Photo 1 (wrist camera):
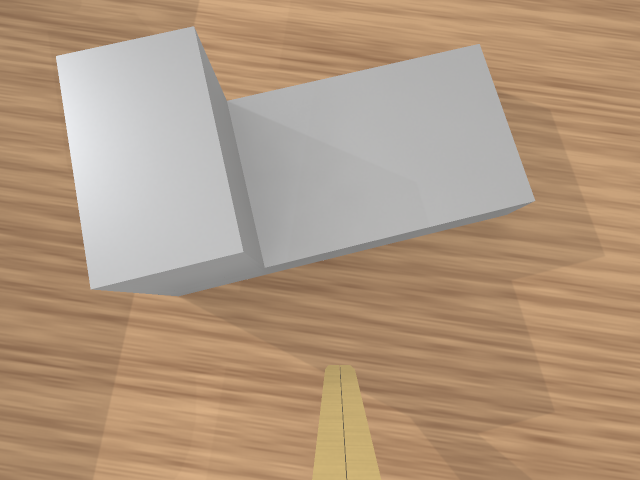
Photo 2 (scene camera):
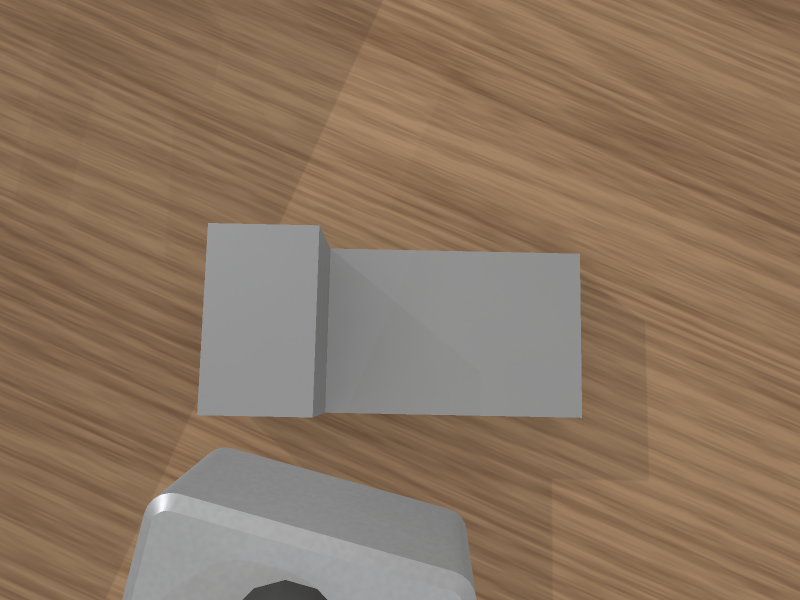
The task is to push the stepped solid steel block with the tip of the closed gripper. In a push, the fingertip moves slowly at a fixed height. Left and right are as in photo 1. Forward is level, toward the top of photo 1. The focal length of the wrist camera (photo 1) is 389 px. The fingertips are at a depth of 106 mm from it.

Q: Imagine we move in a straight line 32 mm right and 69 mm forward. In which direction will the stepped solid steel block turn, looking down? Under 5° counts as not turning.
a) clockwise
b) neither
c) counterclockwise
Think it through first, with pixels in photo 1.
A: The push goes from (339, 369) to (443, 132).
In photo 1, it goes mostly up.
The center of mass is at (282, 172).
The push's line passes right of the center of mass.
Pushing up, right of the center of mass, turns it counterclockwise.
Answer: c

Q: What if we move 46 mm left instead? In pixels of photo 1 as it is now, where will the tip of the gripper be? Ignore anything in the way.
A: (169, 370)

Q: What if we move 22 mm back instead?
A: (340, 456)

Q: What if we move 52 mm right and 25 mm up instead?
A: (593, 388)

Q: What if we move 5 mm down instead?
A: (338, 367)
